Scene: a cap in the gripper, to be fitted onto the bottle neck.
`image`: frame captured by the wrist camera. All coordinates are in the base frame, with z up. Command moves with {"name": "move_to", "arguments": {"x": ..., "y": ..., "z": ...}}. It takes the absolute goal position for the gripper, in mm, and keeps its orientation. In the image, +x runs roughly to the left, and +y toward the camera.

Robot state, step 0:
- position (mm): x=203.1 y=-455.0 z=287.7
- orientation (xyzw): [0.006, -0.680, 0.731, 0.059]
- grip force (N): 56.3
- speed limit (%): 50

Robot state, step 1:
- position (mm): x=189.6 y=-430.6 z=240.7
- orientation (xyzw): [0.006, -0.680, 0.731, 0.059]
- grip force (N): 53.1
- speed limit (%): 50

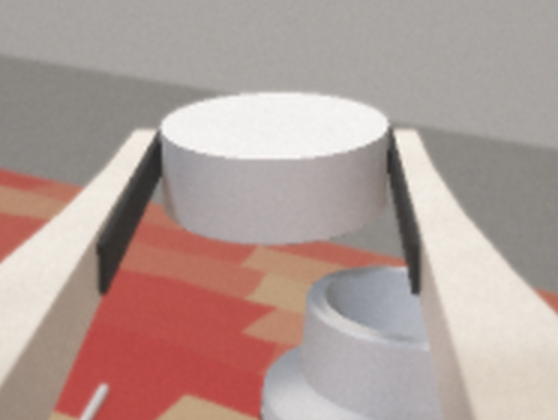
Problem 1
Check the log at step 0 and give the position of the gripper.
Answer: x=203.1 y=-455.0 z=287.7

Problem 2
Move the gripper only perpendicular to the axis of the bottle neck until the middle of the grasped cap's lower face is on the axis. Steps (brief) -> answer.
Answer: Now at x=189.6 y=-430.6 z=240.7
Move by x=-18.5 y=9.2 z=0.0
x: 189.6 - 18.5 = 171.1
y: -430.6 + 9.2 = -421.4
z: 240.7 + 0.0 = 240.7
Answer: {"name": "move_to", "arguments": {"x": 171.1, "y": -421.4, "z": 240.7}}
